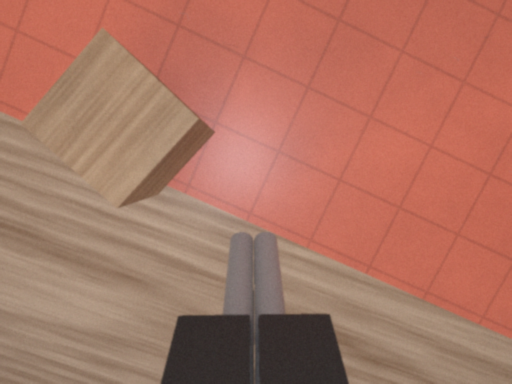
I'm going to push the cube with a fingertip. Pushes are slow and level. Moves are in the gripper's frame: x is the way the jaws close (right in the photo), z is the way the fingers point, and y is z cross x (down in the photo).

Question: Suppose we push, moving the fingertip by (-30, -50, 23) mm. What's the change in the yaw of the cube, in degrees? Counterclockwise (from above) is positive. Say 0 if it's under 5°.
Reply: 28
